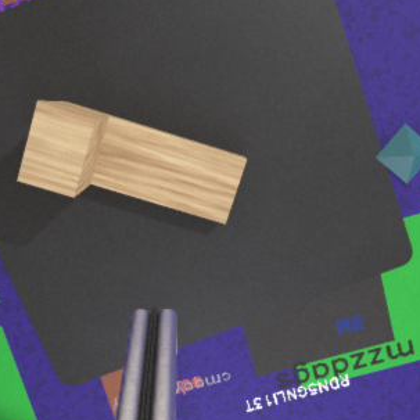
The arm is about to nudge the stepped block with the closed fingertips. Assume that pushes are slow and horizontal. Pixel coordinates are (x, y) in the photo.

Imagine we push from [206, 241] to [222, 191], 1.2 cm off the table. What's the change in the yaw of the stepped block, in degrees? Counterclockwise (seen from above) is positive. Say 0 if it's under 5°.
15
